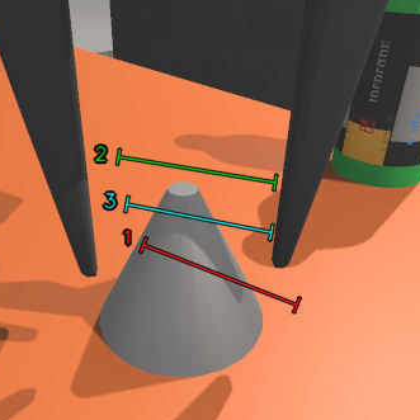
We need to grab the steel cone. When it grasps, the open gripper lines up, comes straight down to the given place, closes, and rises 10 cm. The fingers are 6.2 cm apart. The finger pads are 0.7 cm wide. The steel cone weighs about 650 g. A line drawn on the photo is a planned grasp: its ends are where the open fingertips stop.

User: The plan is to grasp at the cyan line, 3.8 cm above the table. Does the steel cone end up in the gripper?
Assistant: No.
